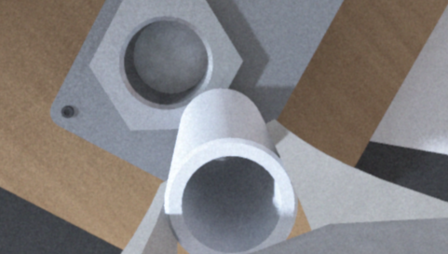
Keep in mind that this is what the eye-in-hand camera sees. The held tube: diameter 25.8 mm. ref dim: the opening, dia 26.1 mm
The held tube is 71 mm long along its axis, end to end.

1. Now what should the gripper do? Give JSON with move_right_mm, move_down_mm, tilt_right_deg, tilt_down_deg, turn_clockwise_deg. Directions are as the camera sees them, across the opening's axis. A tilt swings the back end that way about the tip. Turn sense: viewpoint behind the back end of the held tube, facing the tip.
{"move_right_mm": -17.0, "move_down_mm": -20.6, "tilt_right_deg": 0, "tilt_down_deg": 0, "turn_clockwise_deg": 0}
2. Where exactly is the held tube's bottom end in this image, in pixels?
(221,129)
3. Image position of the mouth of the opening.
(165,63)
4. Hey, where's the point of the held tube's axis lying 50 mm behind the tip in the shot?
(227,174)
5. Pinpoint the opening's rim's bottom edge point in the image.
(166,105)
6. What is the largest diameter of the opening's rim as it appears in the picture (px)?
85 px
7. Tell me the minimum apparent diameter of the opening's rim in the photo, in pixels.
84 px
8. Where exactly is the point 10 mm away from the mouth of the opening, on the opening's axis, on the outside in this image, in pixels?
(163,66)
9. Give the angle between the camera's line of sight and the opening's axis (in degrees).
6 deg
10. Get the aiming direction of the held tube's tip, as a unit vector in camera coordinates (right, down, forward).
[0.00, -0.11, 0.99]
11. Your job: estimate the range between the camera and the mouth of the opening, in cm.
18.6 cm
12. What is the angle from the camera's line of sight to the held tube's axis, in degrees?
12 deg
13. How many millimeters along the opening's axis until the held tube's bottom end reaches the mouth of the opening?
Can't tell exactly from nearly end-on: about 0 to 11 mm. A look from the side would help.
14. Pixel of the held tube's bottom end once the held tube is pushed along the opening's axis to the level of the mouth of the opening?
(221,129)
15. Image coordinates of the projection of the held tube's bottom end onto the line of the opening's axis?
(165,63)
